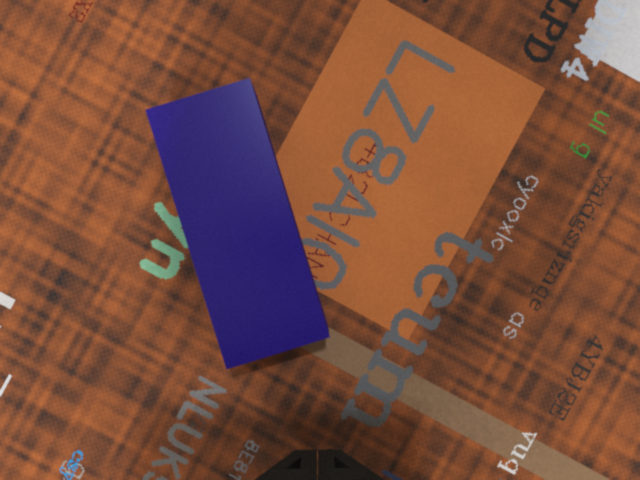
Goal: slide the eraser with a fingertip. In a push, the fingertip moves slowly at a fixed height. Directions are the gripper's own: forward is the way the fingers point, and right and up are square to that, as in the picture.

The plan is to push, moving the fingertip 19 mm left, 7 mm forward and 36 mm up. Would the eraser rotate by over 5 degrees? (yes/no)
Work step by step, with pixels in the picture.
The push goes from (317, 468) to (228, 303).
In the picture, it goes mostly up.
The center of mass is at (242, 224).
The push's line passes left of the center of mass.
Pushing up, left of the center of mass, turns it clockwise.
Answer: yes
